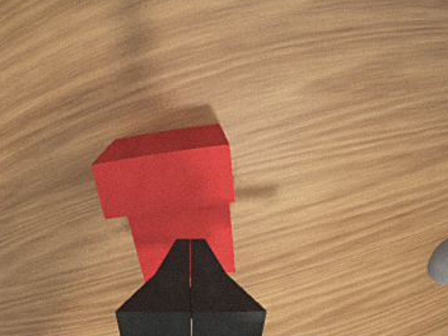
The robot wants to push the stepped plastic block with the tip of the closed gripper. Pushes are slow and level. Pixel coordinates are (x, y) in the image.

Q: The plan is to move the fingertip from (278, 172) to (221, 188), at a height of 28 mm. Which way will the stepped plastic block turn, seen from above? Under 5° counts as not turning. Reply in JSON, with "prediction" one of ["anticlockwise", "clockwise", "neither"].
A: {"prediction": "neither"}
